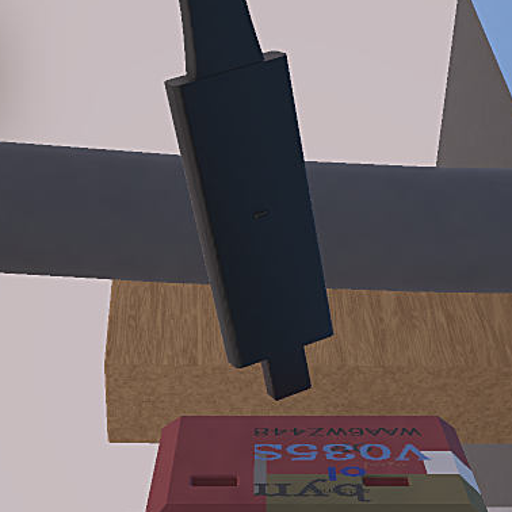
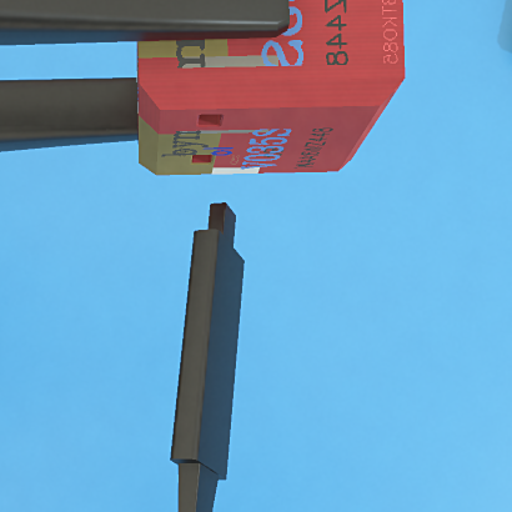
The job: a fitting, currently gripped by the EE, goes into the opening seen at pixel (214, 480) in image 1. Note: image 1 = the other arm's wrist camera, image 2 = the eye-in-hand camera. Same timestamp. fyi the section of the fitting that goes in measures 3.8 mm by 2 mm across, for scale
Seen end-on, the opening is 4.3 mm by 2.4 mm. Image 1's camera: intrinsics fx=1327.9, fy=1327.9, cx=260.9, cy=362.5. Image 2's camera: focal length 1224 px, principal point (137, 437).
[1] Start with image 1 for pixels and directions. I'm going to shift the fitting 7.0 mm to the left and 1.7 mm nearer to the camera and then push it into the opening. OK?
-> Not yet. Swing the fitting's tail end 11° to the right and 7° further from the camera, pivoting on its tip. Roll it 23° clockwise, as seen from its tail end. Then make that move, and guide it straight in.
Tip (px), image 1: (289, 391)
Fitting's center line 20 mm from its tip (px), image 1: (249, 186)
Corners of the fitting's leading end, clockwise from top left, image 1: (267, 394), (303, 381), (312, 388), (275, 401)
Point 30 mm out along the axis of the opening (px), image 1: (210, 158)
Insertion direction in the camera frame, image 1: [0.00, 0.95, 0.30]
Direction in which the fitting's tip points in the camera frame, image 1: [0.18, 0.89, 0.41]
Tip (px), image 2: (223, 209)
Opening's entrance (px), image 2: (209, 120)
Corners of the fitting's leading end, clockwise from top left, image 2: (209, 203), (226, 201), (236, 215), (220, 216)
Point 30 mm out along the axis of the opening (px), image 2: (216, 396)
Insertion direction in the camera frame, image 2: [-0.02, -1.00, 0.04]
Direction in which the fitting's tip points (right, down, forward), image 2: [0.10, -0.97, 0.22]
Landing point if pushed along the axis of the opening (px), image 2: (221, 138)
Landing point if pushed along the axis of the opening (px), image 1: (289, 473)
